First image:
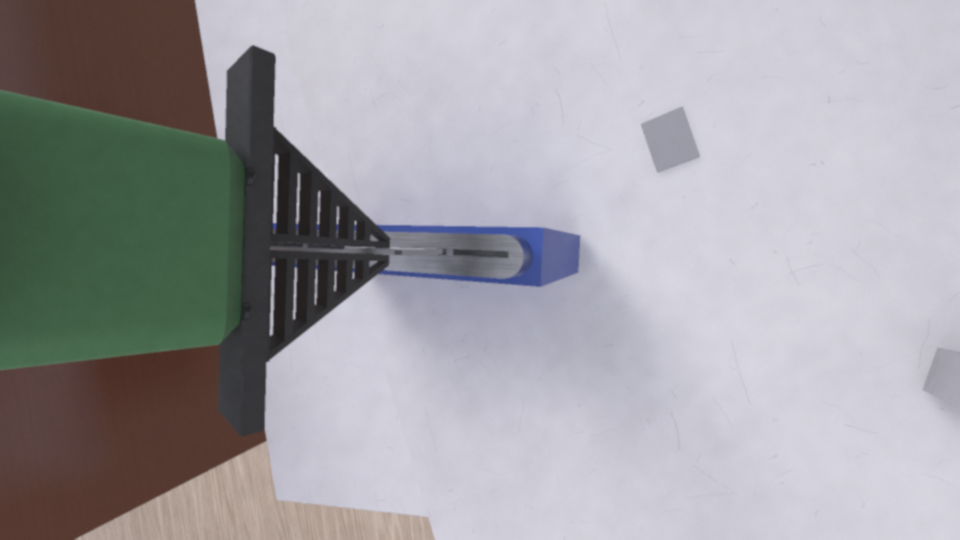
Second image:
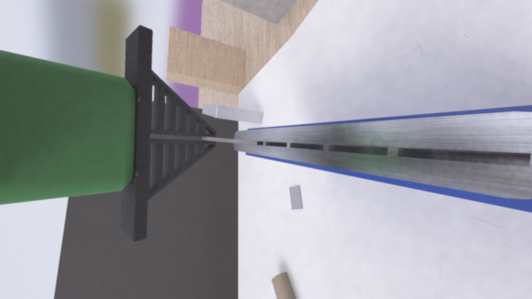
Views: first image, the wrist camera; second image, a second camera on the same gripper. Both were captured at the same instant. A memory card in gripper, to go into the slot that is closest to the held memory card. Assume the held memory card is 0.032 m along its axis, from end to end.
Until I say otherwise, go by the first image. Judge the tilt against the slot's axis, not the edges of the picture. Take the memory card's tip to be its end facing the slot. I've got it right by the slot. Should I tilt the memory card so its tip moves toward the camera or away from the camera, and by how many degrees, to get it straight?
Tip toward the camera, 4°
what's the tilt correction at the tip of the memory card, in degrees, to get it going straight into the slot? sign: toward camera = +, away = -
+4°
